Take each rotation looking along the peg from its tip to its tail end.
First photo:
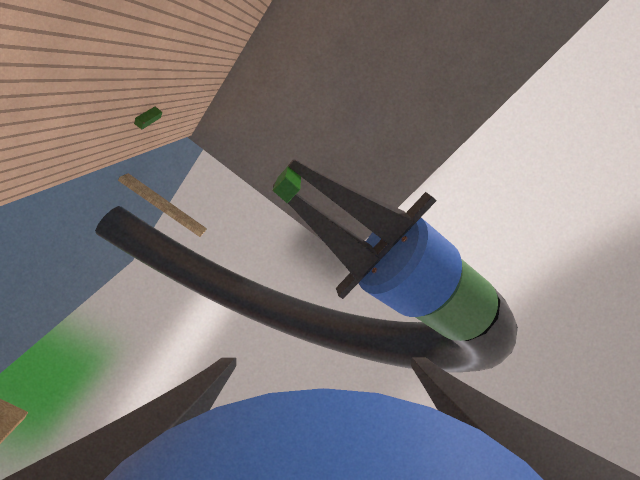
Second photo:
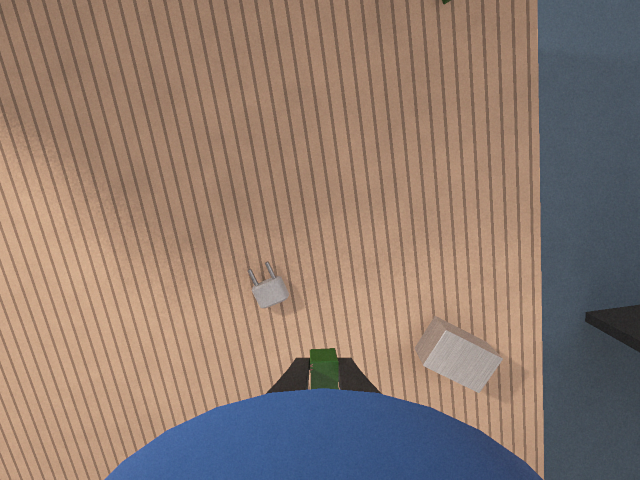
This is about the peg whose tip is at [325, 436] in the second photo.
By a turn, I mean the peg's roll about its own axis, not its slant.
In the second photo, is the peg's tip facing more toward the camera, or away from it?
away
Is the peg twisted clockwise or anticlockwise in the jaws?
clockwise
